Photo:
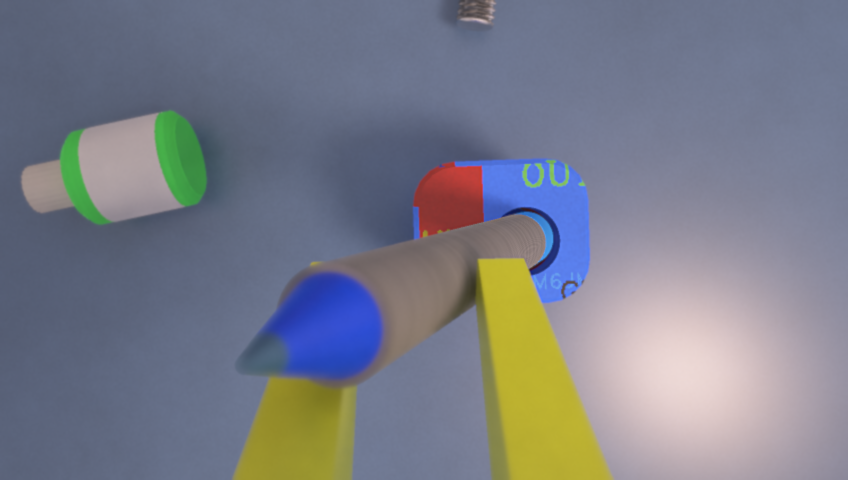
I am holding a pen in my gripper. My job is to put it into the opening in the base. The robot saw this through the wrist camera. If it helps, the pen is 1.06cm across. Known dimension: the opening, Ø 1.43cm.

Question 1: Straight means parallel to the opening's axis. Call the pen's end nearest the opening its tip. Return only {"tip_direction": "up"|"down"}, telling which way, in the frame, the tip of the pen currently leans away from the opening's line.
{"tip_direction": "up"}
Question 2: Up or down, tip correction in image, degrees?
Down 3°
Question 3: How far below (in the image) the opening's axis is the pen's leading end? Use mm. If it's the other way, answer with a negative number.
-0.8
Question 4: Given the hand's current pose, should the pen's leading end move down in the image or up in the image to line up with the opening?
Down
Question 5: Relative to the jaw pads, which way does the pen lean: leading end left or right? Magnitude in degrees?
Right, 20 deg
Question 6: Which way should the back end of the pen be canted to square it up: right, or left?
It should be canted right.
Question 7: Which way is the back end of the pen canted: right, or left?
It's canted left.
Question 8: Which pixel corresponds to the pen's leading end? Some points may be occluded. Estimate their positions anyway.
[527, 237]
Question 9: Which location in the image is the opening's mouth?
[525, 241]
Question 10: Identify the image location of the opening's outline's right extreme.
[560, 241]
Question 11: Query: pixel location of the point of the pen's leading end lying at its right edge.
[548, 238]
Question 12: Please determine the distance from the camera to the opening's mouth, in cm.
14.5 cm
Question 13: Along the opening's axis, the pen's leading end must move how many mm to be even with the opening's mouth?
Unclear from nearly end-on: probably 0 to 13 mm. A side view would help.
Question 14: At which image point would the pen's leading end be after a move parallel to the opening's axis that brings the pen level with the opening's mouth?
[526, 237]
